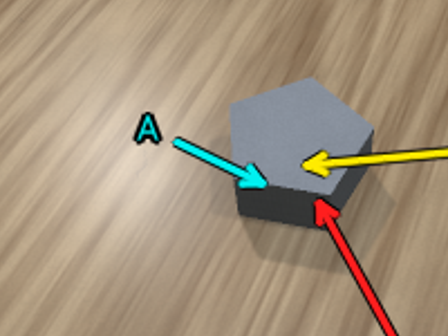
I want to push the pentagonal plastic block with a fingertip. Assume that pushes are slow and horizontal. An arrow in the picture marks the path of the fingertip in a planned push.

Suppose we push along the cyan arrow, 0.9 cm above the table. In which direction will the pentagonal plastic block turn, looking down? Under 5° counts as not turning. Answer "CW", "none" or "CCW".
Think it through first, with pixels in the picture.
The push goes from [176, 142] to [262, 183].
In the picture, it goes mostly right.
The center of mass is at [296, 154].
The push's line passes below the center of mass.
Pushing right, below the center of mass, turns it counterclockwise.
Answer: CCW
